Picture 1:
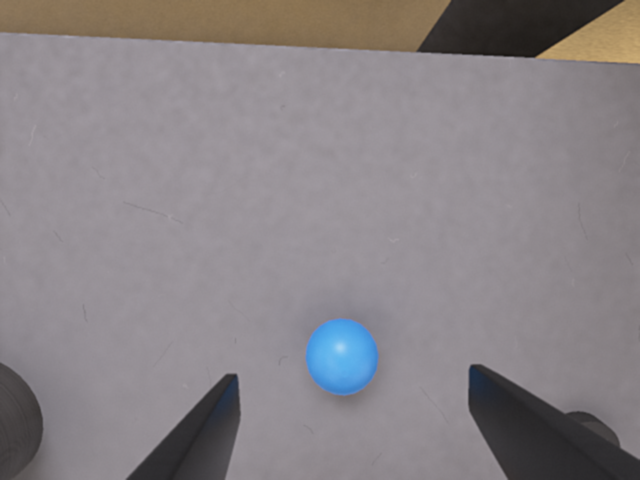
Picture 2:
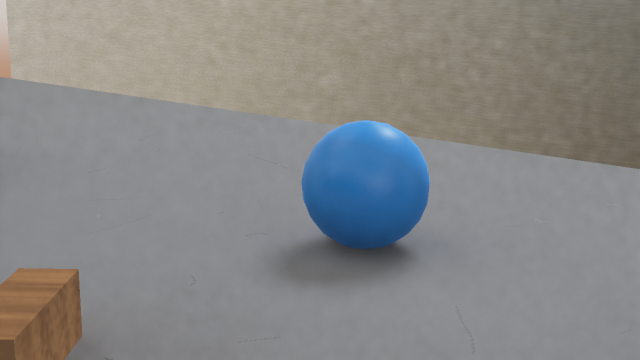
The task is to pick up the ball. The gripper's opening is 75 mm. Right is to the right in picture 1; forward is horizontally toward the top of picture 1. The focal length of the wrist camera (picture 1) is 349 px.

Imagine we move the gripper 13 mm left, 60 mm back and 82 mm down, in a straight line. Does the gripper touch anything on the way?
No.

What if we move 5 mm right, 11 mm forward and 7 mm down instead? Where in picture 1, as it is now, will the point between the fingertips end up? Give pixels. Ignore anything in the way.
(365, 350)

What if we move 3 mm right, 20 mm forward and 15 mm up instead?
(371, 354)

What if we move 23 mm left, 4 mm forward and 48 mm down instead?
(293, 325)

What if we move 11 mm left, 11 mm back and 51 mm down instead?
(318, 353)

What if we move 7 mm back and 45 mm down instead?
(343, 350)

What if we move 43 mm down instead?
(343, 338)

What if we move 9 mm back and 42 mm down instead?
(343, 358)

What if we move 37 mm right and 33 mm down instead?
(433, 347)
